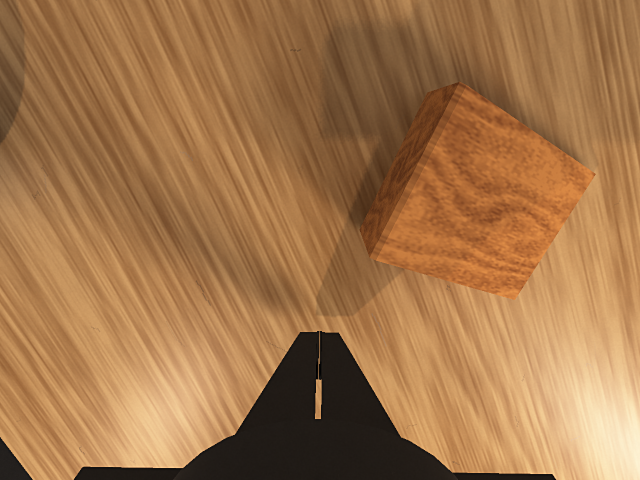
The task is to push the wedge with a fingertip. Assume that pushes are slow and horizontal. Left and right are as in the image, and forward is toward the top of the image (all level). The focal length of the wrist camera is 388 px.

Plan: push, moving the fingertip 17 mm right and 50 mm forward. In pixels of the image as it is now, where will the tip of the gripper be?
[370, 204]

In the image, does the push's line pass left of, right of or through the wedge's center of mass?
Left of it

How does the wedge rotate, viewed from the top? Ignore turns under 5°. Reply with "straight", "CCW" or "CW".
CW
